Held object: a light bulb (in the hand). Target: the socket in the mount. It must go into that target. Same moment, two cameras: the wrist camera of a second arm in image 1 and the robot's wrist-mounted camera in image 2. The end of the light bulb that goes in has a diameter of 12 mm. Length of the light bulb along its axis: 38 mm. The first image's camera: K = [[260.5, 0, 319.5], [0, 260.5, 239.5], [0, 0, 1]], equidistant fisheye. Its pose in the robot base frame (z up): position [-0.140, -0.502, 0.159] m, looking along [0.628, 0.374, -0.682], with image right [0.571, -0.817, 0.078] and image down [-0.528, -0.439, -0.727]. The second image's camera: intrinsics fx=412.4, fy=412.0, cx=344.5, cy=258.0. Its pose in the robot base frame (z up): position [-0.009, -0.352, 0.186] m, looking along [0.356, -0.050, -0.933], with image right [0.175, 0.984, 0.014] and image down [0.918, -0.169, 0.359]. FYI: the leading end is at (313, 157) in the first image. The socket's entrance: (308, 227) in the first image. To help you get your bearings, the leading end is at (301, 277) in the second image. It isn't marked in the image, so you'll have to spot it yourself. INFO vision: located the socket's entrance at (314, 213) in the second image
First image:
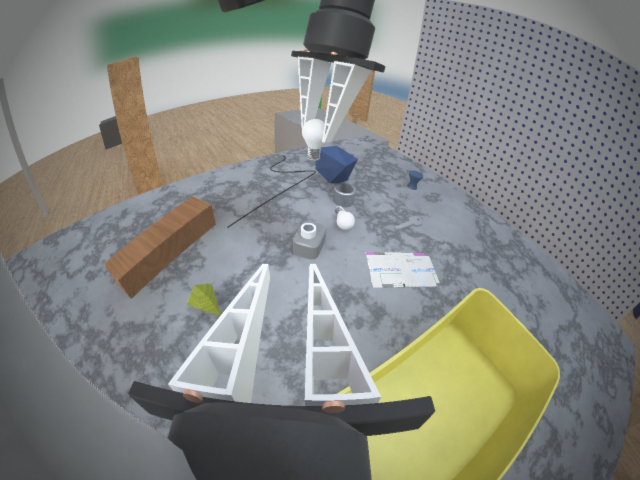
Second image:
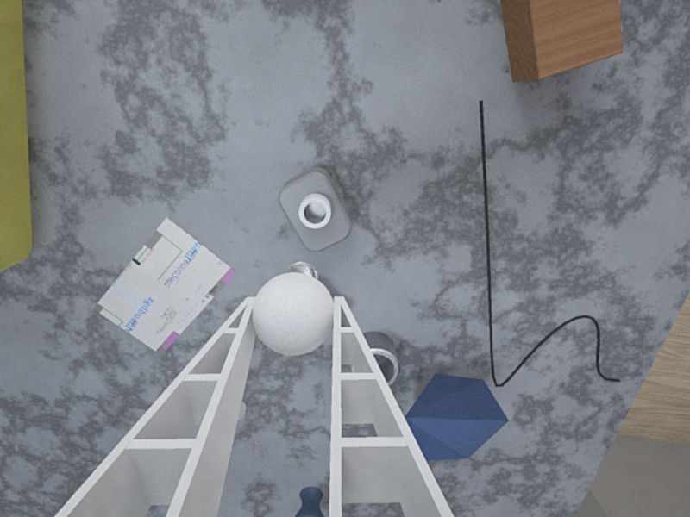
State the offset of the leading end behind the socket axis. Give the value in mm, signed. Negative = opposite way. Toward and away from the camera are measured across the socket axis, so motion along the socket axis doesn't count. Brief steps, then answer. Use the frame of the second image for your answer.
The second image: leading end at (301, 277), socket at (314, 213)
The first image: leading end at (313, 157), socket at (308, 227)
Let g be the gap along the axis, d the offset away from the second image's camera, and s the offset to the right in the second image
s ≈ 0.0 mm
In the second image it looks 22.7 mm out along the axis: 0.26 g + 0.97 d = 22.7
In the first image it looks 65.8 mm out along the axis: 0.76 g + 0.35 d + 0.55 s = 65.8
Solving: g = 86.5 mm, d = 0.2 mm
Final answer: 0.2
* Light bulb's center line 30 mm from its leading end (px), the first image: (315, 128)
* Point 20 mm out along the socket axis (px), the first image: (309, 213)
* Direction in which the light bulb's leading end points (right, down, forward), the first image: [-0.08, 0.73, 0.68]
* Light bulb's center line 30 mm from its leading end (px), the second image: (292, 319)
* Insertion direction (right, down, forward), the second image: [-0.01, -0.36, 0.93]
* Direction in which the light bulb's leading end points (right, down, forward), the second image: [-0.02, -0.36, 0.93]
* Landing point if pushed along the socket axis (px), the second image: (314, 213)
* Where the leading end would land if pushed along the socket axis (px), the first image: (308, 227)
